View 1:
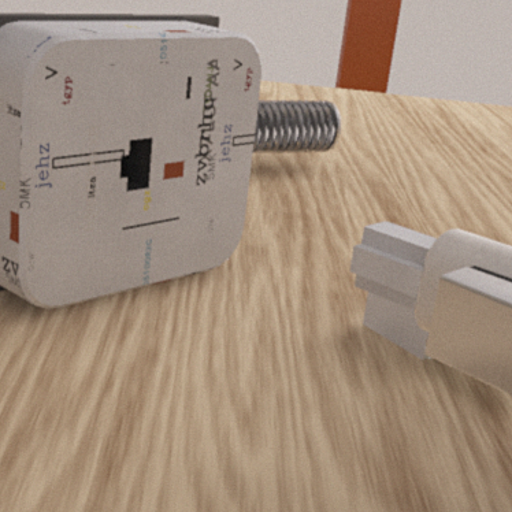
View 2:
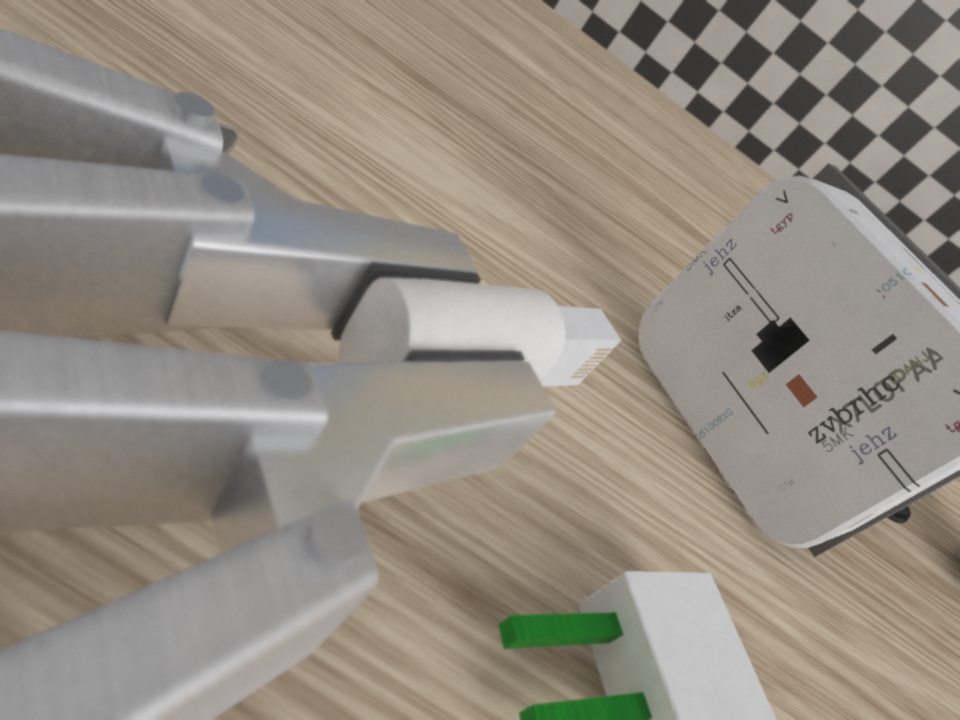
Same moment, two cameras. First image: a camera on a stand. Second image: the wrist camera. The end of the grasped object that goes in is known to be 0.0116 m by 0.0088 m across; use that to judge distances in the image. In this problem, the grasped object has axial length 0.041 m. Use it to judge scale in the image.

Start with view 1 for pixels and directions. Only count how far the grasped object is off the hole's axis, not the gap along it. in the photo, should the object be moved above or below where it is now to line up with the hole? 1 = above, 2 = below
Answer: 1

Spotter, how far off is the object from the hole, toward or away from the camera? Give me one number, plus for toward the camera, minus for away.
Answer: -1 mm

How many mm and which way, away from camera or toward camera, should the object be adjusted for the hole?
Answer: 1 mm toward the camera.

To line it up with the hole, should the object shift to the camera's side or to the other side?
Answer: the camera's side
